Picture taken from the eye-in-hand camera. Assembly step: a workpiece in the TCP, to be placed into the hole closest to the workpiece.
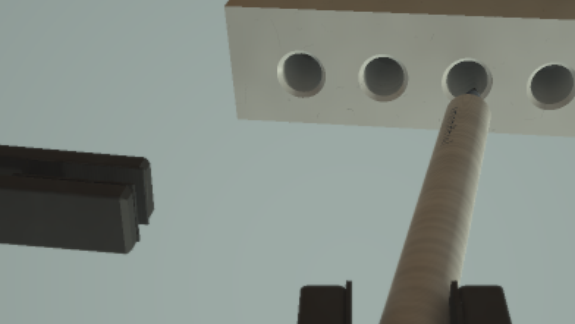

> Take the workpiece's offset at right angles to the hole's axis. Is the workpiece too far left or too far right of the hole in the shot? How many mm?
Right, 1.9 mm
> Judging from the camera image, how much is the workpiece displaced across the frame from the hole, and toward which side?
1.9 mm toward the right
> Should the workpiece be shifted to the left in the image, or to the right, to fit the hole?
It should be shifted to the left.
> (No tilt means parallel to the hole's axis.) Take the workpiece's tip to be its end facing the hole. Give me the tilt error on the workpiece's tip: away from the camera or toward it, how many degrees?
Away from the camera, 3.5°
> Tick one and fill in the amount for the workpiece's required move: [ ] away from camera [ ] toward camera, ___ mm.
Away from camera, 2.9 mm
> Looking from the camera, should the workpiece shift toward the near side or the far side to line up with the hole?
Far side
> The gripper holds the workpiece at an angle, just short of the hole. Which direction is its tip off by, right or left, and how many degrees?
Right, 6.2 degrees
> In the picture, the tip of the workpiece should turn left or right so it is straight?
left
